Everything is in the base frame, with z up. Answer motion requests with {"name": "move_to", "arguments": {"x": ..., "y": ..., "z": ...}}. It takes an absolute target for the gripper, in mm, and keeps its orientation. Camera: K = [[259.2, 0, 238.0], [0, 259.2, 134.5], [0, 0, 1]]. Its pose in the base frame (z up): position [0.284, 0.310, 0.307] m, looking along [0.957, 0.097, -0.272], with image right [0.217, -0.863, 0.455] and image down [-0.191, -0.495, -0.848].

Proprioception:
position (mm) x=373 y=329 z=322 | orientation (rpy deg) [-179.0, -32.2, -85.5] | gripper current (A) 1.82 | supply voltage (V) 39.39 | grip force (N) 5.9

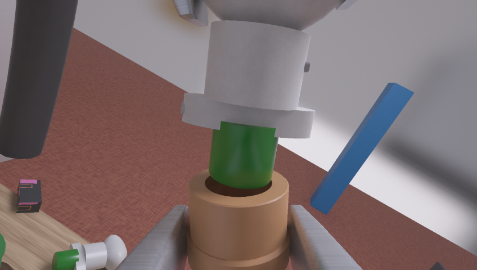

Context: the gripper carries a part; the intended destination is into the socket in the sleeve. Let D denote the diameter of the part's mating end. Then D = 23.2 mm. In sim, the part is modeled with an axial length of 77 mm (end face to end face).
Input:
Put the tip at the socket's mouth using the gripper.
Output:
{"name": "move_to", "arguments": {"x": 371, "y": 328, "z": 320}}
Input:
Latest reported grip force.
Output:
5.9 N
